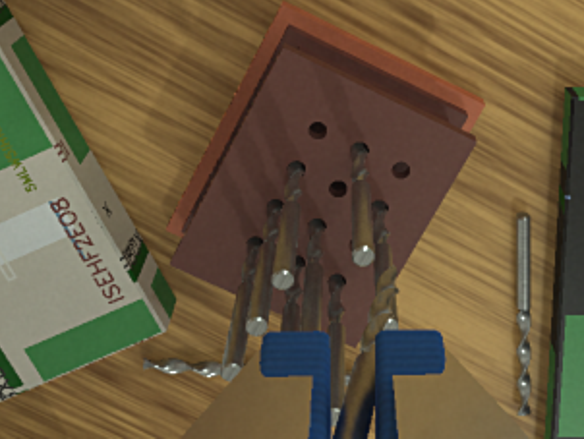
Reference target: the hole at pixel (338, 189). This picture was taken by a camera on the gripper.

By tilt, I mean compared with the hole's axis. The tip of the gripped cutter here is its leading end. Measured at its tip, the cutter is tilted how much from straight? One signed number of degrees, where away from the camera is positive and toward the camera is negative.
+12°

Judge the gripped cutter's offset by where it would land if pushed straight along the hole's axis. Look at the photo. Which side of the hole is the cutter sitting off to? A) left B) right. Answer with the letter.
B

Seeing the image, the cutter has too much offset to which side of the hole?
The right

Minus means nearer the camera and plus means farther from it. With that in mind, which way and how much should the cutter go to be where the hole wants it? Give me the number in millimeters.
+6.2 mm

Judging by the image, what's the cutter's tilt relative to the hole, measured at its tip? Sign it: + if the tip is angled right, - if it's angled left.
8°

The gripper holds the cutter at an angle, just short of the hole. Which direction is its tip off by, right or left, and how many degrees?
Right, 8 degrees

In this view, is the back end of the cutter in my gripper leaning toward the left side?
Yes
